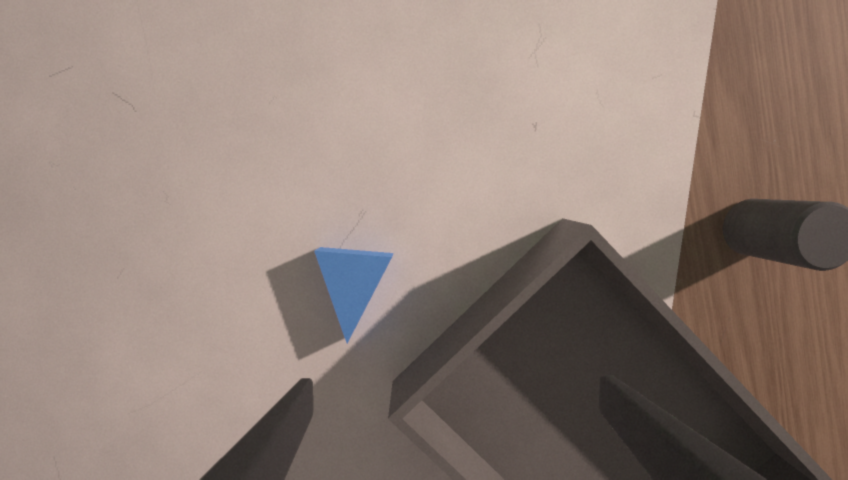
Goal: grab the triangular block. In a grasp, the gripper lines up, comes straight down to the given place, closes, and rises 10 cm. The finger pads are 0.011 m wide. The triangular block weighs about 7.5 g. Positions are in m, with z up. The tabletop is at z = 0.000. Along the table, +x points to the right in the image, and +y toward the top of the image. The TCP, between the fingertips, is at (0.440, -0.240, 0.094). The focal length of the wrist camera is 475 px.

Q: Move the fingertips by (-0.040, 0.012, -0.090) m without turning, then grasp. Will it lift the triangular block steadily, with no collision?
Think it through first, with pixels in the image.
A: Open fingertips: (265, 281) and (434, 280)
Their height above the table: 0.004 m
Way in: clear.
The fingers overlap it by 0.008 m from their tips.
Width at the pads: 0.025 m
Once gripped, the pads press on it about 25° from head-on.
Weight: about 7.5 g
Center of mass: (353, 281), 0.001 m horizontally from the middle of where it's gripped
The pads can hold that.
Answer: Yes.

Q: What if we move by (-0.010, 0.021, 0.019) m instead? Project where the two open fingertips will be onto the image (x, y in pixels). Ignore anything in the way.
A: (246, 341) and (591, 338)

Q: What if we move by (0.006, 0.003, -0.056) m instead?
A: (360, 322) and (559, 321)

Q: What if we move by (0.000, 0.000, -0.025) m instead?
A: (330, 360) and (569, 358)

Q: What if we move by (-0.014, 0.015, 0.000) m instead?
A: (255, 341) and (546, 338)

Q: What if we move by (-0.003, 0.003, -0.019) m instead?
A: (317, 359) and (566, 357)

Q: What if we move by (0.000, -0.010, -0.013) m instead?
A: (323, 409) and (581, 406)

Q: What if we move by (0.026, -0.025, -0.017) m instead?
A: (414, 449) and (659, 446)
